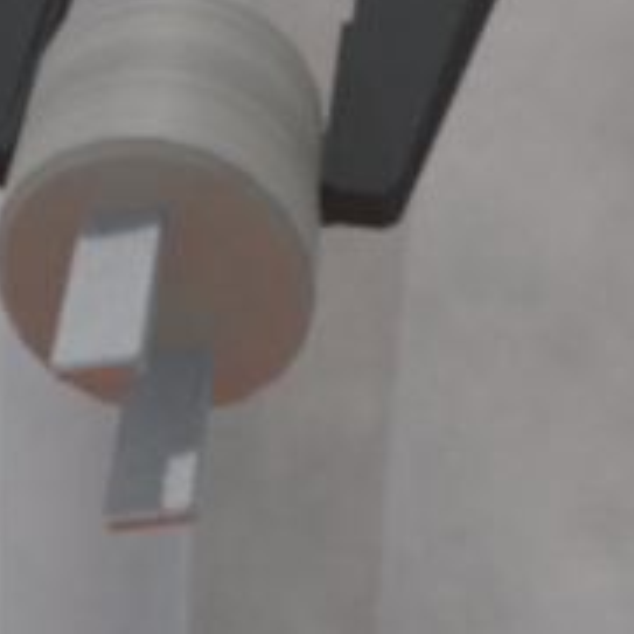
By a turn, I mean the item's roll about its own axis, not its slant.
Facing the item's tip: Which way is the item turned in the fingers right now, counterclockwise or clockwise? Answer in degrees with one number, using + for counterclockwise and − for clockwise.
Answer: +15
